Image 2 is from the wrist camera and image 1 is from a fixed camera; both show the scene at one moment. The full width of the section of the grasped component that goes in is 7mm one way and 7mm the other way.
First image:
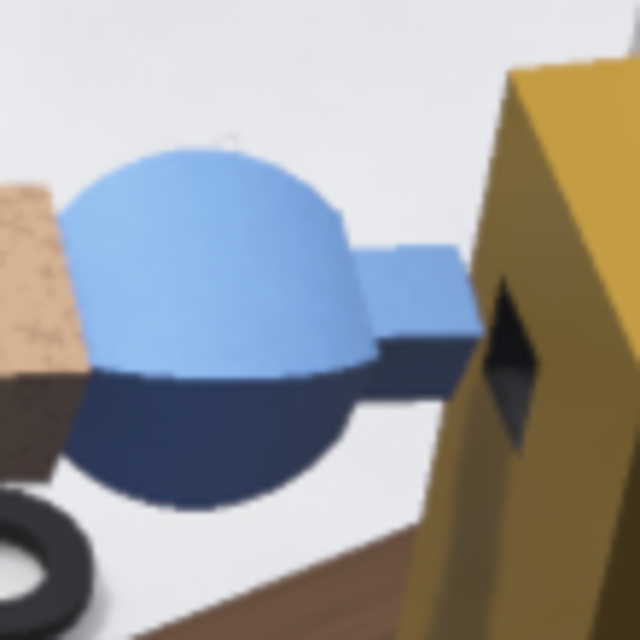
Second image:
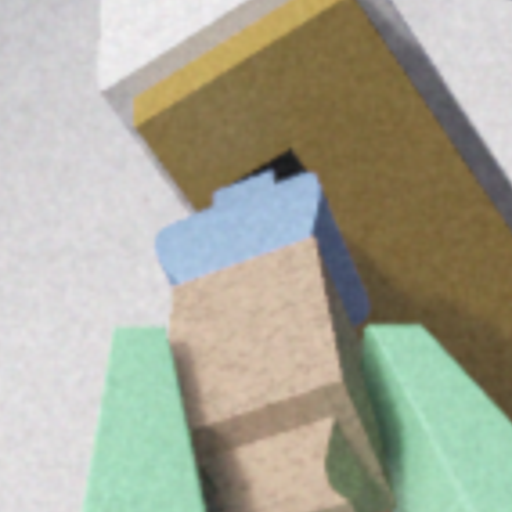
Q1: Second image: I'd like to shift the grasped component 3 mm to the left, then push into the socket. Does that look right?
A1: No. That move goes the wrong way. Swing the grasped component's tail end 3° to the right and 5° further from the camera, pivoting on its tip. Roll it 11° anticlockwise, as seen from its tail end. Shift the grasped component 3 mm to the right. Then push it straight in.
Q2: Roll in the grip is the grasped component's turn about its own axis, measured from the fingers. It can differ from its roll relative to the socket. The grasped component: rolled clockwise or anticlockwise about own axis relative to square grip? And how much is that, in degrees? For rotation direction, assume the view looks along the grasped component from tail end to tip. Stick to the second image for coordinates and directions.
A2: anticlockwise, 24°
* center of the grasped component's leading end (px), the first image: [456, 323]
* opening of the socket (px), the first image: [510, 366]
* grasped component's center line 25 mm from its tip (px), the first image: [69, 334]
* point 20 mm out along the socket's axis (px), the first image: [197, 400]
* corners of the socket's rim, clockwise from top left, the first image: [501, 276], [538, 361], [518, 456], [482, 370]
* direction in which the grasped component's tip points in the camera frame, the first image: [0.99, -0.05, 0.15]
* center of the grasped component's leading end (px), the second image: [254, 207]
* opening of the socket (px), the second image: [279, 193]
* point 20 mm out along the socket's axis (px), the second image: [303, 280]
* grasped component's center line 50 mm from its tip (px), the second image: [278, 451]
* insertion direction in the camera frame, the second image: [0.05, -0.29, 0.96]
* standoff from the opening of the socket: 3 mm
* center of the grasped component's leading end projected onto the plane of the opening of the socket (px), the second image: [251, 196]
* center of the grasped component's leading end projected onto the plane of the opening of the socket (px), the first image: [500, 318]
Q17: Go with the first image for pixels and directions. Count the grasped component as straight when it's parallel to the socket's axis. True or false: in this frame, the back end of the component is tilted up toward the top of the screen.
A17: True
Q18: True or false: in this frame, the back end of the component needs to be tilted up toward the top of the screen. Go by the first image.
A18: False
